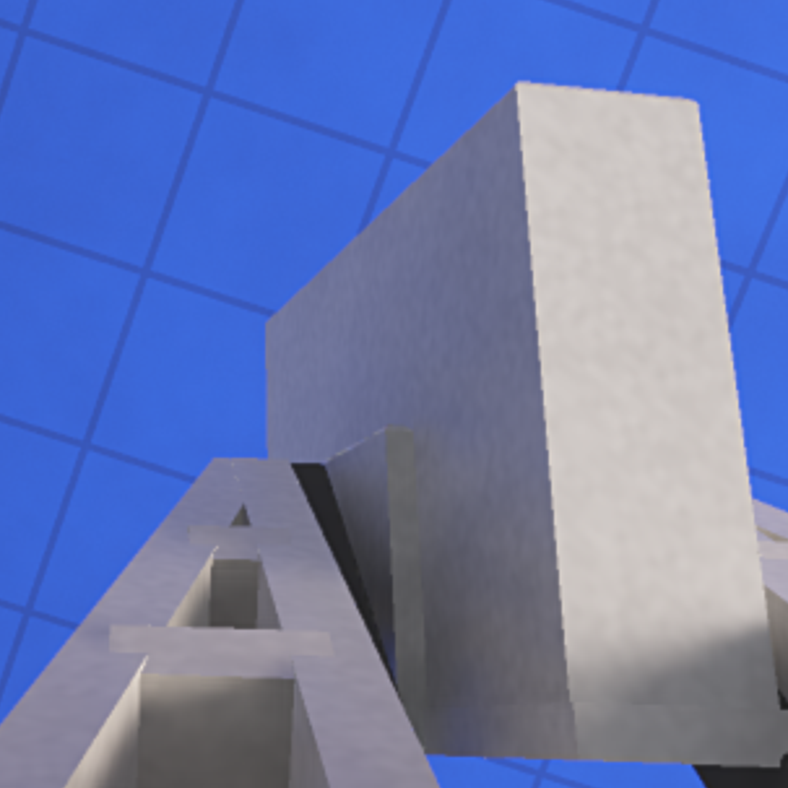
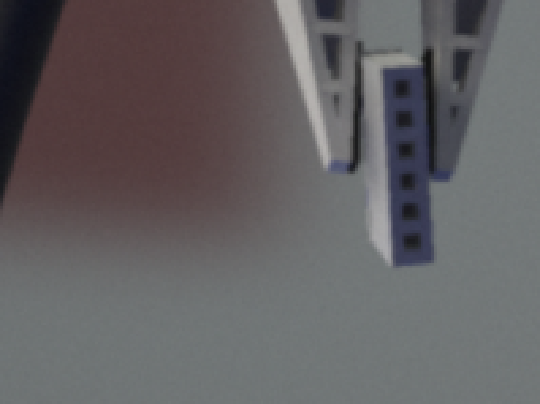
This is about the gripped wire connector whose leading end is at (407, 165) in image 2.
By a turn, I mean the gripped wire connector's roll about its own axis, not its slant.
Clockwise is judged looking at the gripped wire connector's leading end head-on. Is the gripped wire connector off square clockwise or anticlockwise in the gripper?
anticlockwise
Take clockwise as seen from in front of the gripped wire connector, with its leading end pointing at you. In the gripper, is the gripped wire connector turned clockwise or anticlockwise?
anticlockwise
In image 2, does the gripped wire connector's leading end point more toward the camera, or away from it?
toward
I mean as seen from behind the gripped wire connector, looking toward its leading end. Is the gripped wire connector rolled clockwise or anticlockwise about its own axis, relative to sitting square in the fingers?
clockwise
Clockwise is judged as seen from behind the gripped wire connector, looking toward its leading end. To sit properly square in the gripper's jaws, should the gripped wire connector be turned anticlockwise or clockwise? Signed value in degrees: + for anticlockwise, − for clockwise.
10
